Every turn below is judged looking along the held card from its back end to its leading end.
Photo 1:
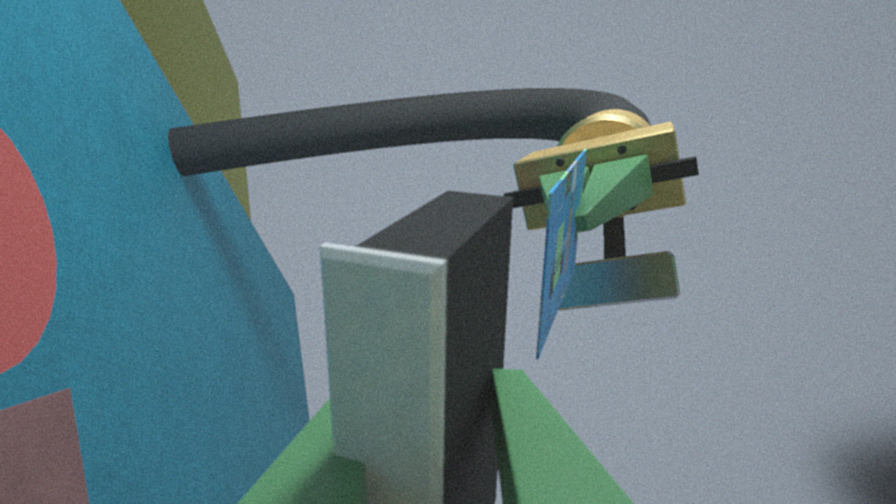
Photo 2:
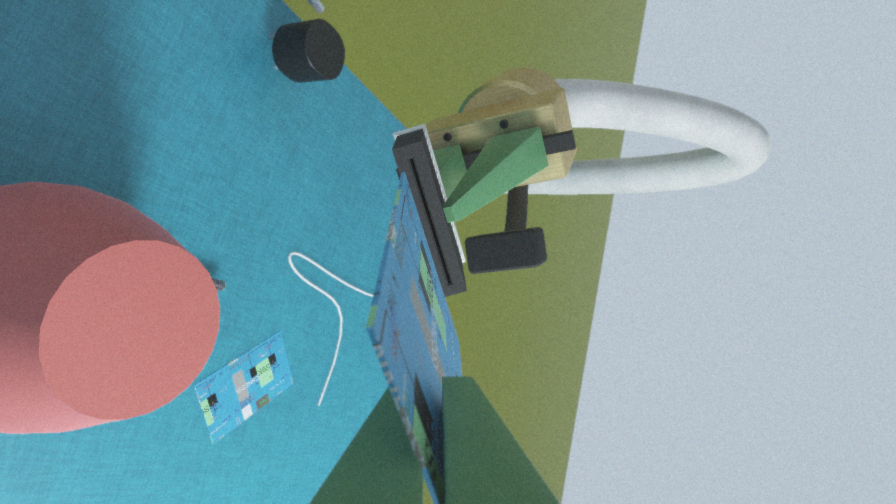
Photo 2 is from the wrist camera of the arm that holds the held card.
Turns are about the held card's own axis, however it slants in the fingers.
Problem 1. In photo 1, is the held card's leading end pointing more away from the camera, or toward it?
Toward

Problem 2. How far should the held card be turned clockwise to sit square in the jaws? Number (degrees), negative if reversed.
16
